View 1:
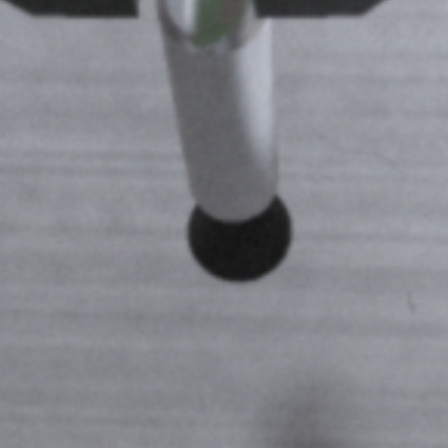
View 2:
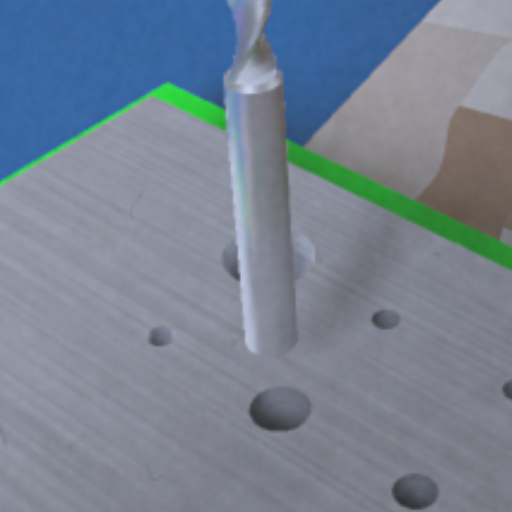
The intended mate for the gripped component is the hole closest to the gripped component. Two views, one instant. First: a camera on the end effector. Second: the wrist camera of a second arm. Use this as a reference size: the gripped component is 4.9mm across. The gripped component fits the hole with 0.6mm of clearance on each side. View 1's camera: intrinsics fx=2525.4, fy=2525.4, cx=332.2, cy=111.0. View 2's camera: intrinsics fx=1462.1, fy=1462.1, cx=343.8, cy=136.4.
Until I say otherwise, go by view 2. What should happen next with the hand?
It's lined up and straight, so push it straight in.
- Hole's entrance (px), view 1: (239, 231)
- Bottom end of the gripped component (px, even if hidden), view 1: (233, 179)
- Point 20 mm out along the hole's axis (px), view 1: (225, 135)
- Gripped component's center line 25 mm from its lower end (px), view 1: (216, 33)
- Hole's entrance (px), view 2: (280, 408)
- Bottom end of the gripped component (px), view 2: (272, 342)
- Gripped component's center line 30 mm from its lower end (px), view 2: (252, 71)
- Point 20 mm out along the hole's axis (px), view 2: (270, 249)
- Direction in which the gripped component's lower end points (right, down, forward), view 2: [0.02, 0.82, 0.57]
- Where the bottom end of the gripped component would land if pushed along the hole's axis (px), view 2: (276, 412)
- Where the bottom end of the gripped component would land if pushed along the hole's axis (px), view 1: (239, 220)
